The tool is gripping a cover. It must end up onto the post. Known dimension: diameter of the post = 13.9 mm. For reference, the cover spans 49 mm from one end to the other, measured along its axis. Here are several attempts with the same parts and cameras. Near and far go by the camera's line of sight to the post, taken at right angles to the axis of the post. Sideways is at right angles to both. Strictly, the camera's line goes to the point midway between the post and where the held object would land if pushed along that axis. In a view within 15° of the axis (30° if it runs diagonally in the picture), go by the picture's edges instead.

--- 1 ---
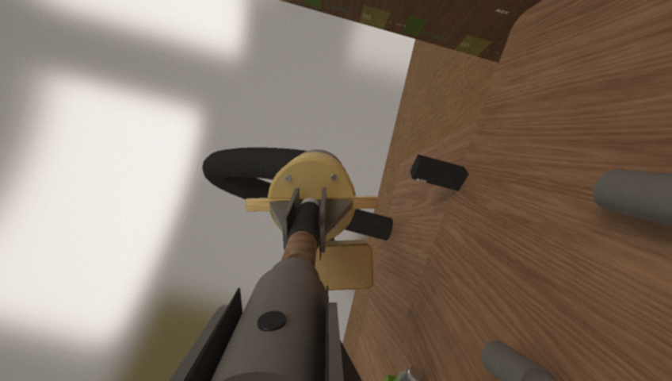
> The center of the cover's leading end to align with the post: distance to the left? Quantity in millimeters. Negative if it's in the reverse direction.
0.0

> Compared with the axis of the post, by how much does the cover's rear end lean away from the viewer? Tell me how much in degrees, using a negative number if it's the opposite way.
0

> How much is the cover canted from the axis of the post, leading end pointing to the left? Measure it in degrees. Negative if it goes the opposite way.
0

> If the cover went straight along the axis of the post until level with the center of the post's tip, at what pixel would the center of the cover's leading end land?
[297, 265]

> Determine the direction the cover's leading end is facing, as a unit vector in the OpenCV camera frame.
[0.00, -0.22, 0.98]

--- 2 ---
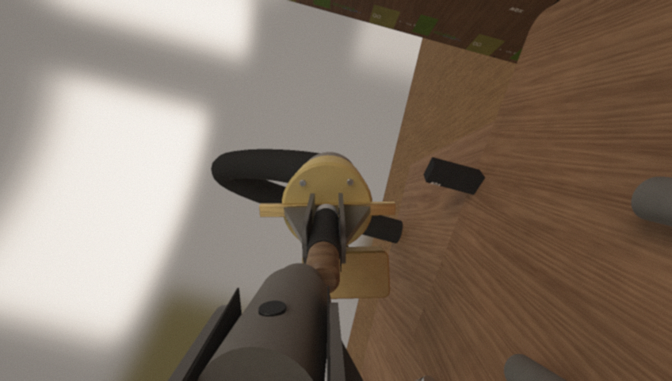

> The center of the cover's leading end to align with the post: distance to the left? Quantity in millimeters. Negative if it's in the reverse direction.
-7.5

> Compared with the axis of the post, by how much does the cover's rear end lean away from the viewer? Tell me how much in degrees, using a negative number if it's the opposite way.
-7

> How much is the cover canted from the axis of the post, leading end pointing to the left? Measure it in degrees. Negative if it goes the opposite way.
-3

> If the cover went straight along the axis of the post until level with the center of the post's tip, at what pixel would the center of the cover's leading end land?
[301, 281]

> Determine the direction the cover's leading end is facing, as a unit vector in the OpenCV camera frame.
[0.06, -0.10, 0.99]

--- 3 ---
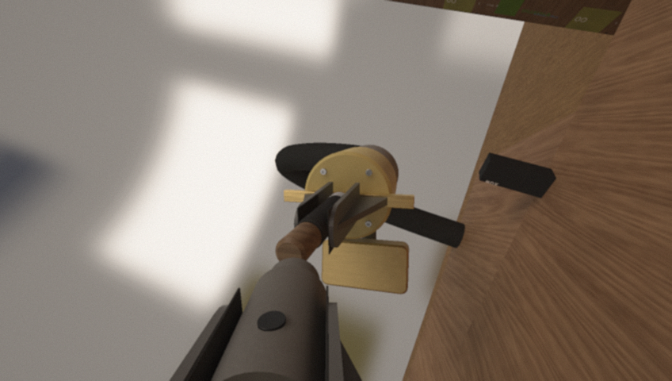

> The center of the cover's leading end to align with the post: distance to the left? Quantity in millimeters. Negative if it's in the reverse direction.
7.9

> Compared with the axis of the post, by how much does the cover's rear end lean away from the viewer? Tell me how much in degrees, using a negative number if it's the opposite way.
-11

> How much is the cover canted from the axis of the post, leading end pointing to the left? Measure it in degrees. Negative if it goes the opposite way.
13

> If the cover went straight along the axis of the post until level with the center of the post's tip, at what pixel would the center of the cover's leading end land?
[306, 265]

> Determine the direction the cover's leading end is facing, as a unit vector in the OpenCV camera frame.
[0.00, -0.22, 0.98]

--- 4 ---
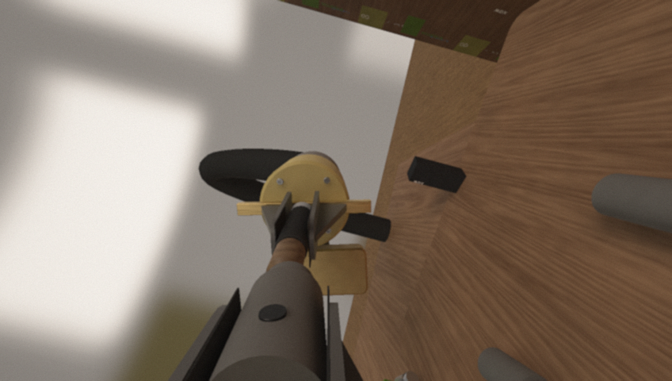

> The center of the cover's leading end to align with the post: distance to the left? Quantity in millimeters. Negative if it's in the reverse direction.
3.1

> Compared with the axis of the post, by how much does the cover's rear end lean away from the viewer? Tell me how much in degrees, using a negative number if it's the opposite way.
-5

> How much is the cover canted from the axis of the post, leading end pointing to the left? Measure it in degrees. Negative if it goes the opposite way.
2

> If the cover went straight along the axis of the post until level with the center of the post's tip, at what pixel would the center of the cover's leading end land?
[291, 275]

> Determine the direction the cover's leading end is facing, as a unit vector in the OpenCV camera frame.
[-0.05, -0.14, 0.99]

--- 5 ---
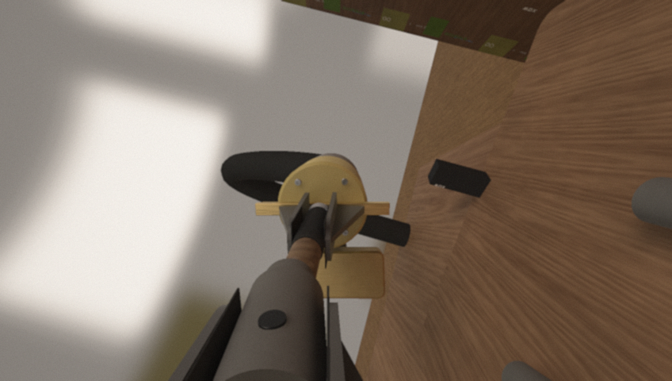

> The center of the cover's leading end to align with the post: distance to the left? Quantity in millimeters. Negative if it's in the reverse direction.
-2.1

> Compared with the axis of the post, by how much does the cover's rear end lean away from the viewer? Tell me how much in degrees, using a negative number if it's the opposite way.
-2

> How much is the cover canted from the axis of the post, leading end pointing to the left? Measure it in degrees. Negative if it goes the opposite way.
6

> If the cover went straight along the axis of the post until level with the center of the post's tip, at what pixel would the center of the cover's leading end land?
[292, 273]

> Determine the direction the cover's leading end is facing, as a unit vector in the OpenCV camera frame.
[-0.05, -0.20, 0.98]

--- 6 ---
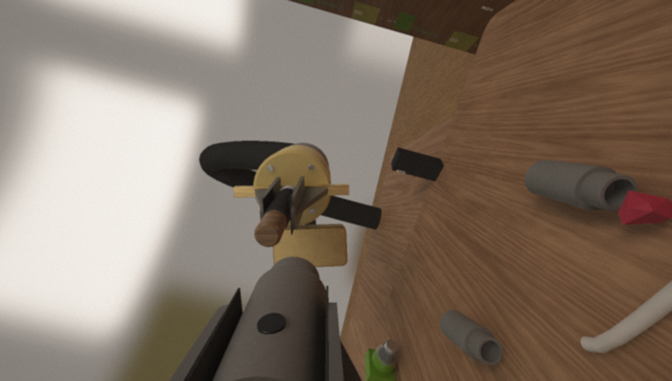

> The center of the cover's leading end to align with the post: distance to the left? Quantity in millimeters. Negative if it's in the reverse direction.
16.9

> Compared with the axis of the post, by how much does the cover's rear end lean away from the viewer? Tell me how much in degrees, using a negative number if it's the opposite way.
0

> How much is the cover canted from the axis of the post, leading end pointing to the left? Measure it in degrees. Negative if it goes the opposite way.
0

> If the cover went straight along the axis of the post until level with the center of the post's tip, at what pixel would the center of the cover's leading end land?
[303, 234]

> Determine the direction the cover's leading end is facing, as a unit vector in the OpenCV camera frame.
[0.00, -0.24, 0.97]

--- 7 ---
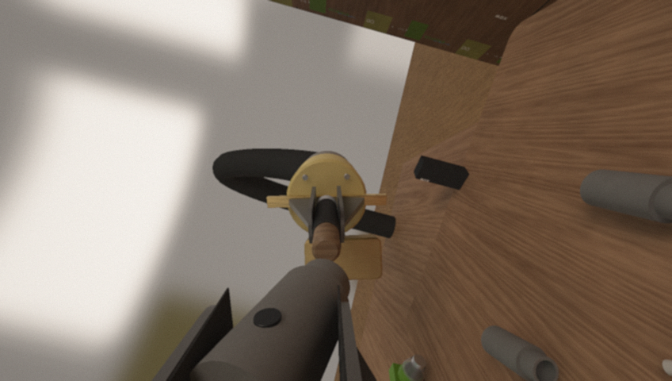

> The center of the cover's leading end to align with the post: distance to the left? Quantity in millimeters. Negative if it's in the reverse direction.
-0.2

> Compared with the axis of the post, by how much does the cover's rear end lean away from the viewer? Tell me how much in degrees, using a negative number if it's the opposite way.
0

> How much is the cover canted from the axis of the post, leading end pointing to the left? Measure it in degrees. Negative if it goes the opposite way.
-20

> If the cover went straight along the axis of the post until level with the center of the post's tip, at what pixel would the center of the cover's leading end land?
[325, 244]

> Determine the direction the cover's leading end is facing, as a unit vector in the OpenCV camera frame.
[0.33, -0.21, 0.92]

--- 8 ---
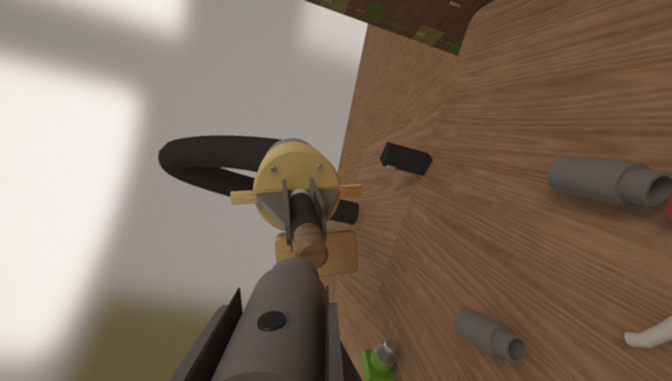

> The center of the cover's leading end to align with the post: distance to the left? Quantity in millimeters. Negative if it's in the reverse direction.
-8.1

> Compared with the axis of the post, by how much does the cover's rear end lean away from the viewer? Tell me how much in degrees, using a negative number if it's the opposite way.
-4

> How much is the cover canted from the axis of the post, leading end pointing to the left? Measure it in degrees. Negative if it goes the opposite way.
-9

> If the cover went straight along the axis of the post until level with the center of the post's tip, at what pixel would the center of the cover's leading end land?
[292, 260]

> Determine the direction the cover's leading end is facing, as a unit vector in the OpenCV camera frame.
[0.00, -0.22, 0.98]
